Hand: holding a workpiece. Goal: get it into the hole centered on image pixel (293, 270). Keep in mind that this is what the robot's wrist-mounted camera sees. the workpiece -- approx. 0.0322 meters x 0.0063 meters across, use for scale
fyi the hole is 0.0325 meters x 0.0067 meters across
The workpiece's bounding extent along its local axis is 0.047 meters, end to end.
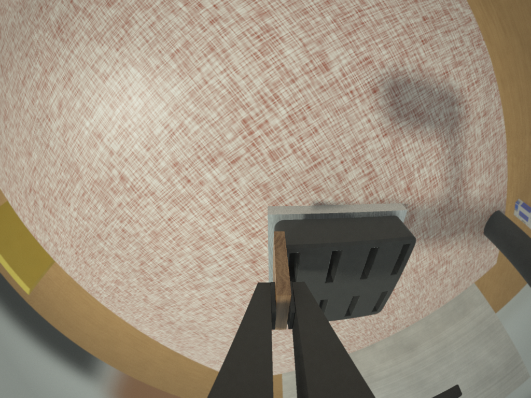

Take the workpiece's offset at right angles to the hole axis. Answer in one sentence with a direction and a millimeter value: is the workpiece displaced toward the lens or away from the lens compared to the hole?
It is displaced 19.7 mm toward the lens.
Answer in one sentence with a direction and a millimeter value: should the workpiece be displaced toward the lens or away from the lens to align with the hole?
It should be displaced 19.7 mm away from the lens.
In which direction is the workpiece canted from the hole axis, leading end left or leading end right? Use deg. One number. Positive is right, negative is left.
0
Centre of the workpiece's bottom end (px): (278, 251)
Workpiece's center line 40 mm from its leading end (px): (281, 302)
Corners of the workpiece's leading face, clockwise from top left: (273, 231), (284, 231), (282, 268), (272, 268)
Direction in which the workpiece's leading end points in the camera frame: [0.00, -0.47, 0.88]
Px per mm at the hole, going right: 1.4
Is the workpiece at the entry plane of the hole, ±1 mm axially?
Yes
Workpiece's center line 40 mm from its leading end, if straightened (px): (281, 302)
